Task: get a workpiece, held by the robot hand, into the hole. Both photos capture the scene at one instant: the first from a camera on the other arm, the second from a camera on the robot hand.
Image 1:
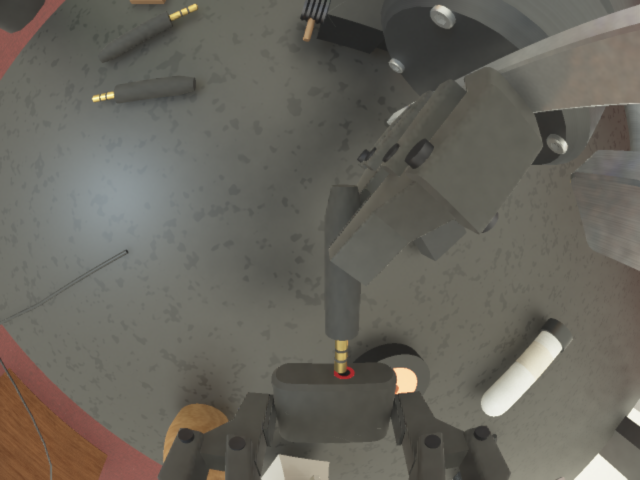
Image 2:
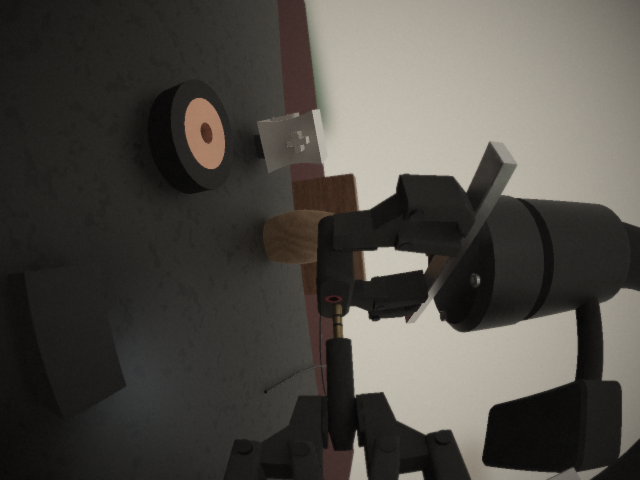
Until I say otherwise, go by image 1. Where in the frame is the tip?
(340, 370)
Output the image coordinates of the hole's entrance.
(344, 372)
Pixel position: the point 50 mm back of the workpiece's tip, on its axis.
(344, 193)
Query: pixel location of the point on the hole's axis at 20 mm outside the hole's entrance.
(346, 314)
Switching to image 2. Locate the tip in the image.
(336, 305)
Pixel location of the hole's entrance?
(333, 299)
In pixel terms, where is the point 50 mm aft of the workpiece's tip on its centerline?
(342, 444)
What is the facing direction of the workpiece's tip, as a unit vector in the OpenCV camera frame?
[-0.03, -0.82, 0.57]
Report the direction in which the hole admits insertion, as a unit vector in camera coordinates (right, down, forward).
[0.01, -0.82, 0.57]
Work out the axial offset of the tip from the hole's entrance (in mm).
1.9 mm
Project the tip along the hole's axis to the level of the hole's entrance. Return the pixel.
(336, 300)
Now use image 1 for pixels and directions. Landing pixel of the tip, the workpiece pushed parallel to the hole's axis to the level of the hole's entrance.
(340, 375)
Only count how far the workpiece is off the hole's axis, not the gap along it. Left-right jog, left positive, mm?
-1.1 mm
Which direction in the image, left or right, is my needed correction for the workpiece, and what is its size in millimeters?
Right, 1.1 mm
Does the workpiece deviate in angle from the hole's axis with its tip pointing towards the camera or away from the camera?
Away
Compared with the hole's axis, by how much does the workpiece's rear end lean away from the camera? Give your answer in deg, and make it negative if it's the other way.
-2
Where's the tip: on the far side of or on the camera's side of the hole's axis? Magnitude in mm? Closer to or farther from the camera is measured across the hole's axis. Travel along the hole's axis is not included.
Camera's side, 1.3 mm
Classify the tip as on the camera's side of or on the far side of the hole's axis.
Camera's side
